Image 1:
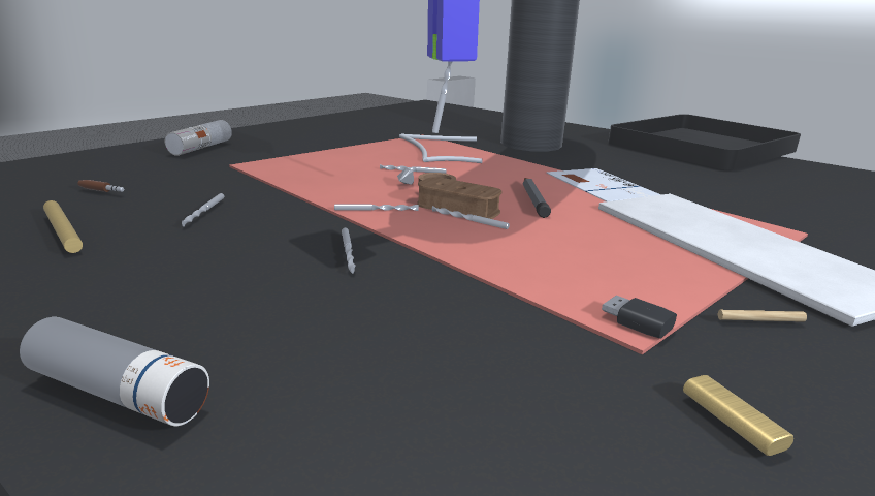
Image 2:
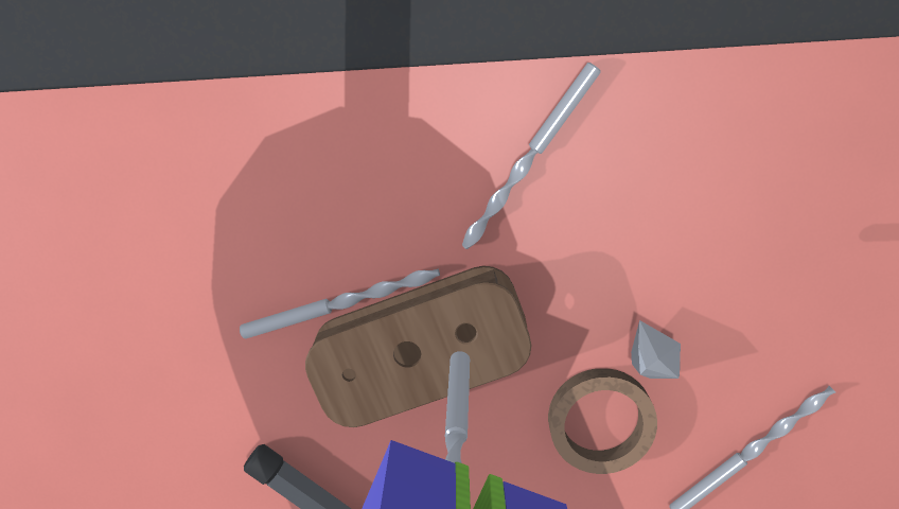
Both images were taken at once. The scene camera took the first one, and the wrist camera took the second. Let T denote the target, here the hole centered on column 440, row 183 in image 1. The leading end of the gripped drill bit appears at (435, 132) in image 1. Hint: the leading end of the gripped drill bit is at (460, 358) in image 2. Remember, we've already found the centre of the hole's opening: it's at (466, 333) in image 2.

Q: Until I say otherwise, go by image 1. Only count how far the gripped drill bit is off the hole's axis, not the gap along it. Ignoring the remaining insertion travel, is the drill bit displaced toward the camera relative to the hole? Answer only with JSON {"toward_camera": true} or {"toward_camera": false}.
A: {"toward_camera": true}
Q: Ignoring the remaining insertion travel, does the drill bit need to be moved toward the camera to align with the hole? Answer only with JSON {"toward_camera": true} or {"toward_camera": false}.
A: {"toward_camera": false}
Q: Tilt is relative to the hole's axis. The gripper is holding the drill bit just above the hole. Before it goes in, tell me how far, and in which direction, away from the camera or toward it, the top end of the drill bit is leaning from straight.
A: 6 degrees, away from the camera
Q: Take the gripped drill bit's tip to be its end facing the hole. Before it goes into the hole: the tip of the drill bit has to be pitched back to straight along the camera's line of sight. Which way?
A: Away from the lens
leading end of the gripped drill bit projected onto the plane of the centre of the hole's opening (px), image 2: (459, 303)
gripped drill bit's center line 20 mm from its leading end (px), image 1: (441, 103)
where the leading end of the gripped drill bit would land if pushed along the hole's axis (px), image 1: (432, 186)
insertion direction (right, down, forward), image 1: [-0.04, 0.92, 0.39]
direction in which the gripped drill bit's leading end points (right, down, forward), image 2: [0.04, -0.45, 0.89]
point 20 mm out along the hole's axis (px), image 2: (467, 363)
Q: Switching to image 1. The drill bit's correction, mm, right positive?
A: 5 mm
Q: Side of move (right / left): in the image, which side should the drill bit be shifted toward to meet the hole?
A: Right
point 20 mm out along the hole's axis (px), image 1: (441, 156)
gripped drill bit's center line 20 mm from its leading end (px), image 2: (457, 416)
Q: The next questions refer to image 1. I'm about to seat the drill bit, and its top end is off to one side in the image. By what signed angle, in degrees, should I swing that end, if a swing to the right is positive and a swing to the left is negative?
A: -10°
